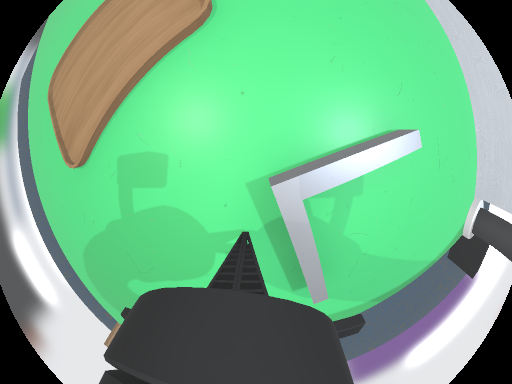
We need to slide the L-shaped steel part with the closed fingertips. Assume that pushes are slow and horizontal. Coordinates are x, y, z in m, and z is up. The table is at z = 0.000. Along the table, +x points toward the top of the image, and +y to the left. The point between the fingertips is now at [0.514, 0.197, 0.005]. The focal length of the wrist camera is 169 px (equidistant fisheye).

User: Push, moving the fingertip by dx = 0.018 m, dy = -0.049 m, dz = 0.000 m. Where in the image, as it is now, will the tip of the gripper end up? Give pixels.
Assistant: [308, 213]

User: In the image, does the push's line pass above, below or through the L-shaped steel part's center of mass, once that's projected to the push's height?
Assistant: Through it

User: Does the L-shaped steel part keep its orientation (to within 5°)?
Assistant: Yes

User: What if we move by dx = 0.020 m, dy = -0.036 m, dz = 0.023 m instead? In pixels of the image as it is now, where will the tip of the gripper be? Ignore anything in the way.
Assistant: [299, 224]

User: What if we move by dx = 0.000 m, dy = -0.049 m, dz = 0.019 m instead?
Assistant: [311, 245]

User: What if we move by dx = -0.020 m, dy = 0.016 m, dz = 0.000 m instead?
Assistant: [227, 252]
